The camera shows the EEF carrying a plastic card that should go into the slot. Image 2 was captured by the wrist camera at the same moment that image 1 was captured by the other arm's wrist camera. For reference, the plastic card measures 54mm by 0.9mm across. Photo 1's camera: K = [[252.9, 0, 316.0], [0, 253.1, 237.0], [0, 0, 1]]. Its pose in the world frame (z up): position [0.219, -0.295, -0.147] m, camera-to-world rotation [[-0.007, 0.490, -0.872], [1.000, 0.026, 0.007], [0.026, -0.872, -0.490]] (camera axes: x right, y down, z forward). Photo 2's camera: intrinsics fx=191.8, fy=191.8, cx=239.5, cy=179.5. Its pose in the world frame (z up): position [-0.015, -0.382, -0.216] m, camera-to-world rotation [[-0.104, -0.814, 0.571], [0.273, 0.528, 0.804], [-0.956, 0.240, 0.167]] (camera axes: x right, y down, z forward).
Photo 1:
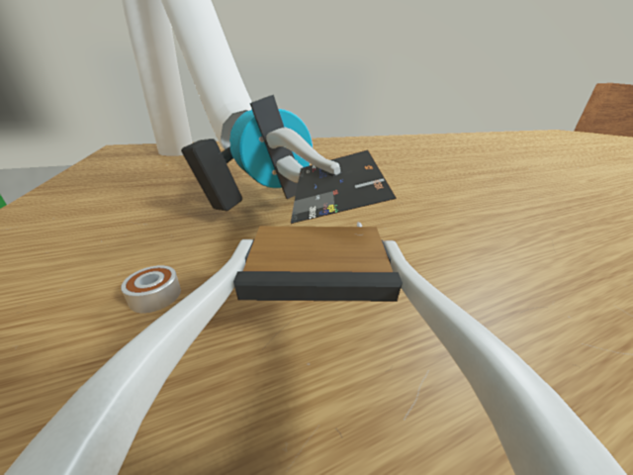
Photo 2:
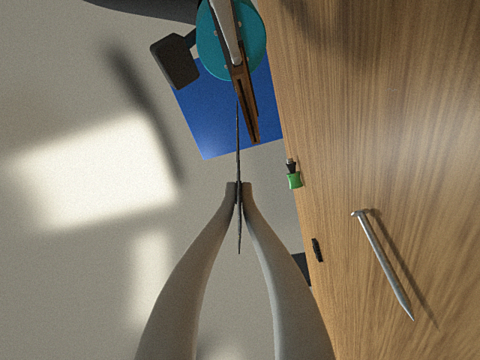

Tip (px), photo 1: [341, 211]
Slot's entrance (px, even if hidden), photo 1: [318, 232]
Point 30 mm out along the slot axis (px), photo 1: [318, 206]
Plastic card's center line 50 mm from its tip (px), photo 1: [336, 175]
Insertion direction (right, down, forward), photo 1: [-0.01, 0.56, -0.83]
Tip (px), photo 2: [236, 131]
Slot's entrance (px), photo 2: [248, 115]
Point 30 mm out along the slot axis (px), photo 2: [251, 145]
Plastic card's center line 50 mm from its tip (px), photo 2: [238, 185]
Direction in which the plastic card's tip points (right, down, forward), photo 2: [-0.03, -0.83, 0.56]
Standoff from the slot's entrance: 0.7 mm
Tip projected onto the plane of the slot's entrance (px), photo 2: [236, 131]
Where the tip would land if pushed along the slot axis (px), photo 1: [341, 212]

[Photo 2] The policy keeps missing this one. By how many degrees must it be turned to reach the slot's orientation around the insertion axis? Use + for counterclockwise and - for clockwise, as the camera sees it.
16°

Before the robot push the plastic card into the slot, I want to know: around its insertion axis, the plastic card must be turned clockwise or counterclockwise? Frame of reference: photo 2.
Counterclockwise

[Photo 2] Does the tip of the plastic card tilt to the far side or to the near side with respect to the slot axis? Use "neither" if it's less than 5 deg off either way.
neither

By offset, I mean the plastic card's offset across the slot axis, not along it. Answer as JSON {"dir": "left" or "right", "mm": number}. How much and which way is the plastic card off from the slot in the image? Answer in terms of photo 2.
{"dir": "left", "mm": 9.5}

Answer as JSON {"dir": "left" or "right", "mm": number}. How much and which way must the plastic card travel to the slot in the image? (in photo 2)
{"dir": "right", "mm": 9.5}

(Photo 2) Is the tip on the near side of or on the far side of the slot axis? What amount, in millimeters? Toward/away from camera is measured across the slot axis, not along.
Far side, 14.0 mm

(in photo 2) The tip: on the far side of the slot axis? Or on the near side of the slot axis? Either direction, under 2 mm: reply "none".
Far side
